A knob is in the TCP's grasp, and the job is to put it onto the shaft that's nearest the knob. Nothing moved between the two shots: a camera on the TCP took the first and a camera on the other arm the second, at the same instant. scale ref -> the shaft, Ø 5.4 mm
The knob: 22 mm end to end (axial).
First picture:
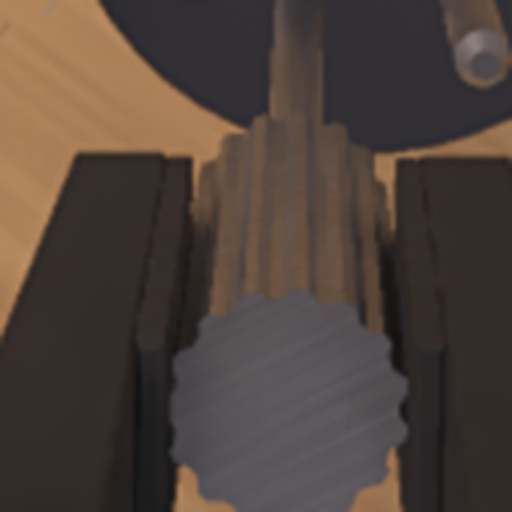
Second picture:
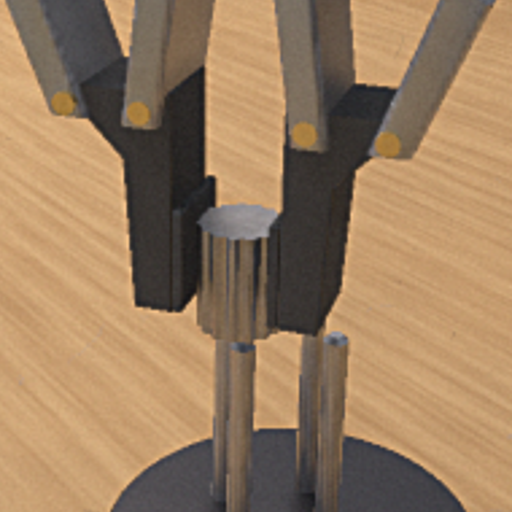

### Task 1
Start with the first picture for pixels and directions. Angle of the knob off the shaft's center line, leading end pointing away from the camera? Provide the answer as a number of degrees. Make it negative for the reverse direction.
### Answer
-1
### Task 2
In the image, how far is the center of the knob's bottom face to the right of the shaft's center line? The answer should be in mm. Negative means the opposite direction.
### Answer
-0.4
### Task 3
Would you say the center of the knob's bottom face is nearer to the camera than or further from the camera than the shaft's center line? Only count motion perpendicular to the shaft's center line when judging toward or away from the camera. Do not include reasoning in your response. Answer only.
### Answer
Further
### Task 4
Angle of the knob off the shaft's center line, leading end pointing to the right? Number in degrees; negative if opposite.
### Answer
0
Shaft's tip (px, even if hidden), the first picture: (295, 161)
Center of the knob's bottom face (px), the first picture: (290, 208)
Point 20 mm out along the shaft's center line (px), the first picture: (293, 310)
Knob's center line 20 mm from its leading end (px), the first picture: (286, 382)
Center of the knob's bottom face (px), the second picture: (239, 321)
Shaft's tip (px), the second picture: (243, 340)
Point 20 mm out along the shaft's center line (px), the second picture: (245, 252)
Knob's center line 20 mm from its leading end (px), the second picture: (241, 232)
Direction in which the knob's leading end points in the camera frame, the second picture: [-0.04, 0.93, 0.36]
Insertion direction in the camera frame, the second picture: [-0.04, 0.94, 0.34]
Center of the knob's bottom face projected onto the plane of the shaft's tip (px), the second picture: (239, 343)
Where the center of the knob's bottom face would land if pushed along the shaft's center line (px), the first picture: (290, 175)
